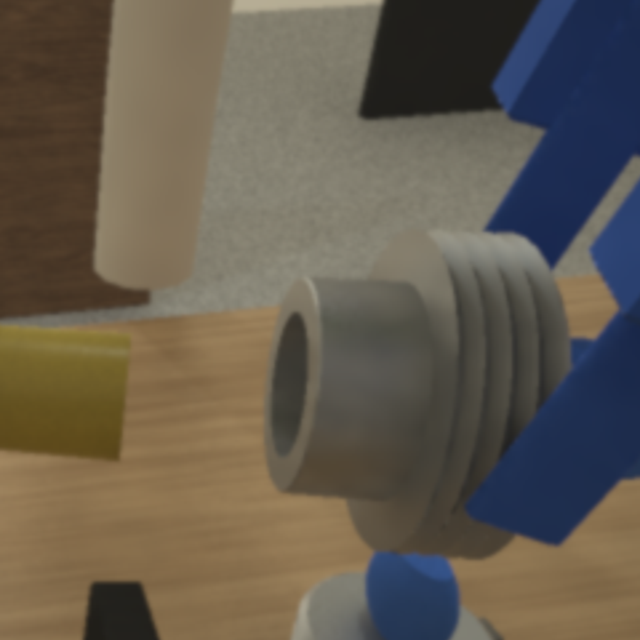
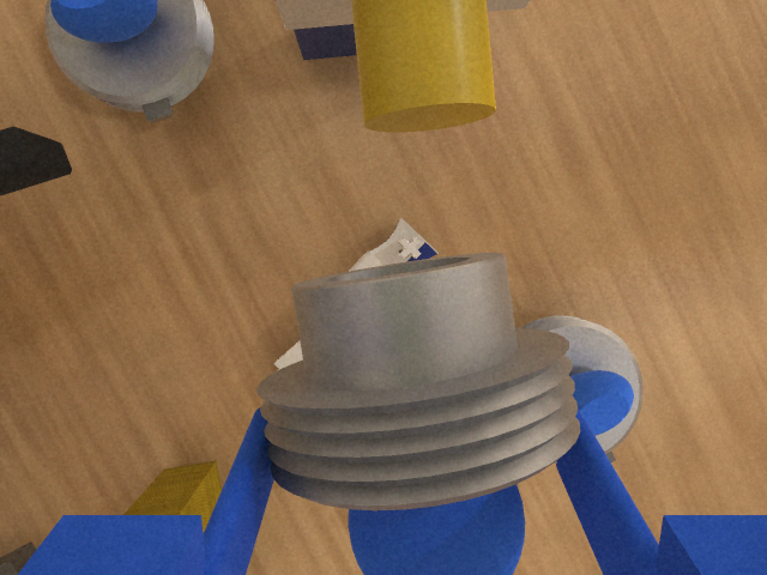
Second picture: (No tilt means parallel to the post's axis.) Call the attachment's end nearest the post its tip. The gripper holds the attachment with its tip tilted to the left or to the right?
The tip is tilted to the left.
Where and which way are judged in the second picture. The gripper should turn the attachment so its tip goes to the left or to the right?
So the tip goes to the right.
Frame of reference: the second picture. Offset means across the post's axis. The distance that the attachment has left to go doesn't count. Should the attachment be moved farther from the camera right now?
Yes
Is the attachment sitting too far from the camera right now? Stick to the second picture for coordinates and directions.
No
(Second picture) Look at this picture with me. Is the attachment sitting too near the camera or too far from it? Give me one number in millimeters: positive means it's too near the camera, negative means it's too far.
+9.7 mm
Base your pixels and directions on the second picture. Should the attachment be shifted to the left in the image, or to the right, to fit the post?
It should be shifted to the right.
